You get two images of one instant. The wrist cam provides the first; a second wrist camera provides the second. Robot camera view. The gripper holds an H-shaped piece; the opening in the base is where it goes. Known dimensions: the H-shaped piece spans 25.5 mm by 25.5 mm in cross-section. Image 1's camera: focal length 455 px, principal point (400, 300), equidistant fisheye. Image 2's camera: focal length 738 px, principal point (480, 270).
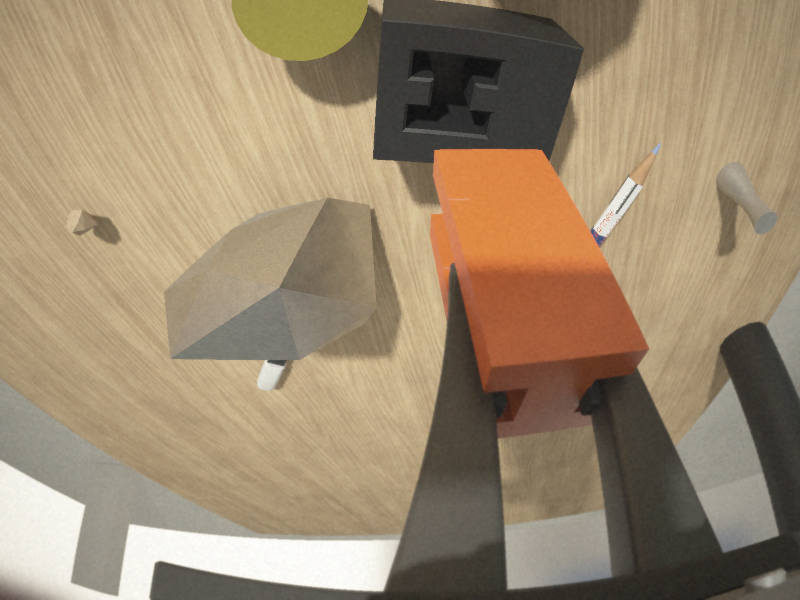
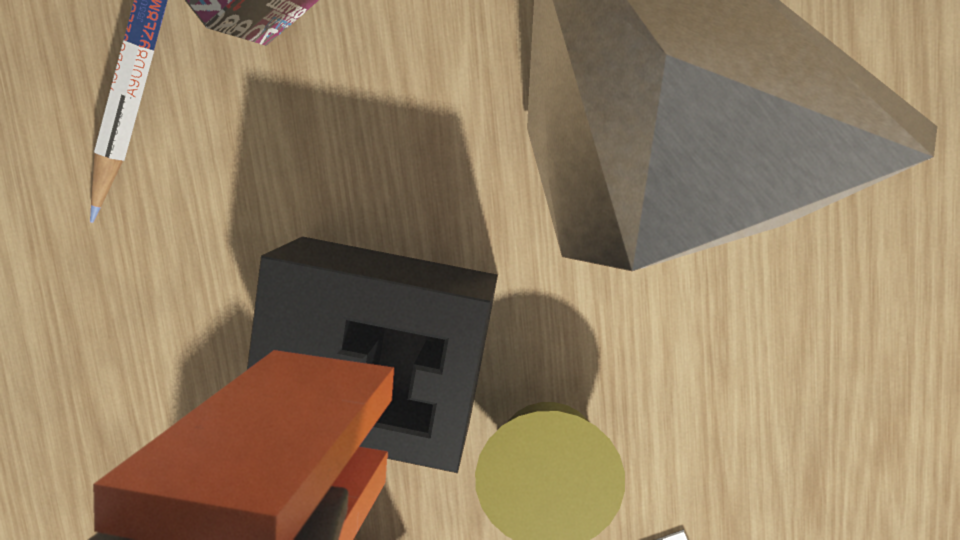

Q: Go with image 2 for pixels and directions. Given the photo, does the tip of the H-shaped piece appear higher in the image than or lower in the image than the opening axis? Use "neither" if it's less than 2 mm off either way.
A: Higher

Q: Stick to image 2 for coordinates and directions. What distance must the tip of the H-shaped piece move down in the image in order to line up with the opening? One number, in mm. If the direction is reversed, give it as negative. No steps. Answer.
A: 6.7

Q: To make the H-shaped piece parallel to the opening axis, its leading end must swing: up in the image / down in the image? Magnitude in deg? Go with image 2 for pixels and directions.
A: Down, 1°

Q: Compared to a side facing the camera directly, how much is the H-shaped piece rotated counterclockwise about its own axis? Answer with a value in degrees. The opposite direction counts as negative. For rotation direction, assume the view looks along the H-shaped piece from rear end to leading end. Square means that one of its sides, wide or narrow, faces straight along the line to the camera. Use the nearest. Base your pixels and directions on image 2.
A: 35

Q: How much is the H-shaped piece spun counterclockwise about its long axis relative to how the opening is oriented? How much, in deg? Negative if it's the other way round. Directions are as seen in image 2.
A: 5

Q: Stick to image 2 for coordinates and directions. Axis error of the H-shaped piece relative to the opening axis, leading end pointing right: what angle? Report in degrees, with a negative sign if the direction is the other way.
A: 4
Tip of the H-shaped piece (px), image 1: (483, 194)
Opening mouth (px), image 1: (452, 96)
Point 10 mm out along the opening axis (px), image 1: (456, 109)
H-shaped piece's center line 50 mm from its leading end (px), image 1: (543, 367)
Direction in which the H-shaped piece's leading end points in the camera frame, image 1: [-0.08, -0.75, 0.66]
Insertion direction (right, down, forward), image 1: [-0.01, -0.77, 0.64]
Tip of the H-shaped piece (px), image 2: (330, 416)
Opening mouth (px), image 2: (386, 378)
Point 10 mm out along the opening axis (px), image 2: (378, 391)
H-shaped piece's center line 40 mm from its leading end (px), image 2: (240, 519)
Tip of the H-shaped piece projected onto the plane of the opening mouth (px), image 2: (375, 353)
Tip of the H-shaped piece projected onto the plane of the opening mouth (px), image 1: (462, 114)

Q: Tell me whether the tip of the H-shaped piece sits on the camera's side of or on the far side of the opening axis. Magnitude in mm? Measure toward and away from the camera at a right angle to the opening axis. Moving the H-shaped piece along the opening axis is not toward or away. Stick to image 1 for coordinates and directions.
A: Far side, 7.2 mm
